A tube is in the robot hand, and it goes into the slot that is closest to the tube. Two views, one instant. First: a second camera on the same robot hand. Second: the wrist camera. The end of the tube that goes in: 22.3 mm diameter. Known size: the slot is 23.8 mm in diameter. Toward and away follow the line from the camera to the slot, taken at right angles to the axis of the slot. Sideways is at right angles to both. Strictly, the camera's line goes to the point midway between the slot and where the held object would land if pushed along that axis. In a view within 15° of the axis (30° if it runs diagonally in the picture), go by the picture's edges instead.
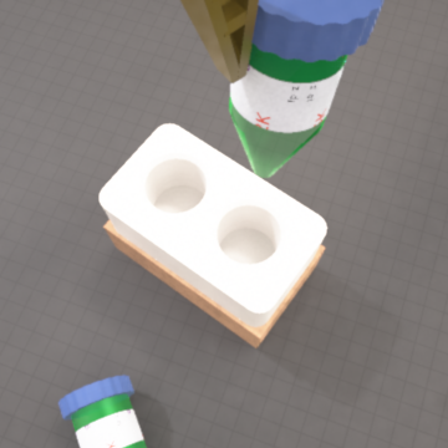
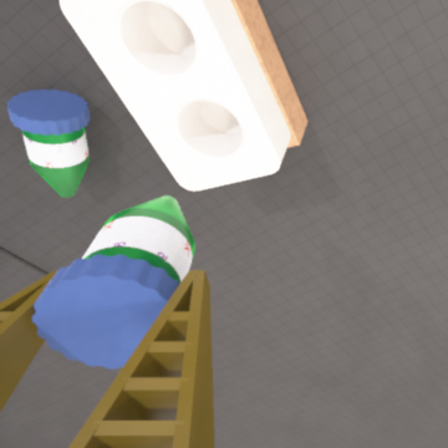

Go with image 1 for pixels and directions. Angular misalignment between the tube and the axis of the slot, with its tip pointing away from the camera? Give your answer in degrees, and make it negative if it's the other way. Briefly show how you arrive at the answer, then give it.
Tip at (263, 169)
30 mm back along its center line: (285, 71)
If it were straight, that would be at (274, 89)
The difference has a component of 21.0 px farther from the camera
At about 3.92 px/mm, that's 21.0 / 3.92 = 5.4 mm
Its back end leans asin(5.4 / 30) = 10° that way, so its tip points closer to the camera
=> -10
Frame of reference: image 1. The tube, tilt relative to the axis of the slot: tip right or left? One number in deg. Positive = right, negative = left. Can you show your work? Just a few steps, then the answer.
Tip at (263, 169)
30 mm back along its center line: (285, 71)
If it were straight, that would be at (274, 89)
The difference has a component of 9.3 px right
At about 4.81 px/mm, that's 9.3 / 4.81 = 1.9 mm
Its back end leans asin(1.9 / 30) = 4° that way, so its tip points left
=> -4
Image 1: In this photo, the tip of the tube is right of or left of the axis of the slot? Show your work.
Tip at (263, 169), slot at (249, 232)
Gap along the axis ≈ 42.0 mm
Pushed straight in, it lands at (254, 234)
Its miss has a component of 6.1 px right
Scale that way ≈ 2.78 px/mm
Offset = 6.1 / 2.78 = 2.2 mm
=> right
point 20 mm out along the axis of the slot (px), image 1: (251, 205)
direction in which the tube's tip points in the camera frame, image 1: [-0.08, 0.45, 0.89]
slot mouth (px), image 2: (209, 132)
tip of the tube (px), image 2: (168, 203)
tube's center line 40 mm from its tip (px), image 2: (124, 296)
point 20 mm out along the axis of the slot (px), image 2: (189, 160)
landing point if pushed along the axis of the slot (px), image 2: (213, 136)
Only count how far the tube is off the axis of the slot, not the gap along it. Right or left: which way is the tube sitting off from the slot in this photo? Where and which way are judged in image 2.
right
